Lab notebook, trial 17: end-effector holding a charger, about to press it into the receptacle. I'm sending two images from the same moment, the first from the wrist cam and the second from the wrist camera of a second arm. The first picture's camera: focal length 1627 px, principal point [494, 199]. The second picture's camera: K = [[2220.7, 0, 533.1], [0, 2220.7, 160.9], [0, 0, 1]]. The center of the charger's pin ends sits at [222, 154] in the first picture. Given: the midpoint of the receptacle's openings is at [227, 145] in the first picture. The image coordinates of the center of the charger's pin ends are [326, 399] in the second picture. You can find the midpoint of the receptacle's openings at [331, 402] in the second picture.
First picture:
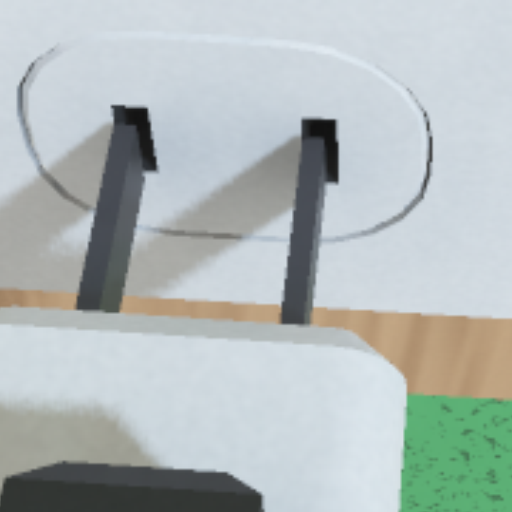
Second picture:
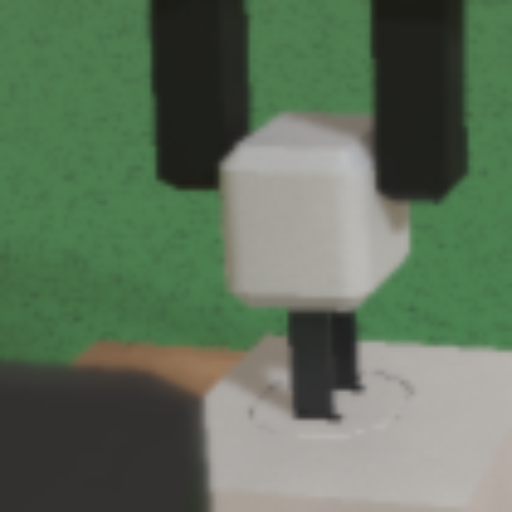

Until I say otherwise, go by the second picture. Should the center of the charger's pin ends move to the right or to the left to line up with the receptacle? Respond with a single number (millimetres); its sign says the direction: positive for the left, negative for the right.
-0.6

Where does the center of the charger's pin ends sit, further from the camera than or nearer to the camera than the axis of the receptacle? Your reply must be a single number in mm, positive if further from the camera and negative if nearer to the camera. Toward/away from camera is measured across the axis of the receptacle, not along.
+0.6

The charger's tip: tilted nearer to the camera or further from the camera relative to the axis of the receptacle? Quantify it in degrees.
nearer, 0.4 degrees

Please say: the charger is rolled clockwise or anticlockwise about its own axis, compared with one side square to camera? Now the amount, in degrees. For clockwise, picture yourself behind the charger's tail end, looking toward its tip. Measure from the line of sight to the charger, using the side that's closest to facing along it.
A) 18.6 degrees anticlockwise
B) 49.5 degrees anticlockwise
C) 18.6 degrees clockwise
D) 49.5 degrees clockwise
C
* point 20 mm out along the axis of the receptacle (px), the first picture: [187, 400]
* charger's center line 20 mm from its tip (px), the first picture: [182, 411]
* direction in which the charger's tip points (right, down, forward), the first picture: [0.03, -0.81, 0.58]
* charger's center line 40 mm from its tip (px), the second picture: [314, 147]
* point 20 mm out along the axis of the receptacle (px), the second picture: [327, 277]
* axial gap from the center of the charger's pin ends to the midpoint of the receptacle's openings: 0.2 mm
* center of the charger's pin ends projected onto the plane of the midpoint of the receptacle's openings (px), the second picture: [326, 400]
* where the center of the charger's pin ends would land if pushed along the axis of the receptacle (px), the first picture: [223, 152]

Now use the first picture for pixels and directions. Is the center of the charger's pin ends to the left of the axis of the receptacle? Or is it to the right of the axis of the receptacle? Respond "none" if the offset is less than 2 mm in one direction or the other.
none
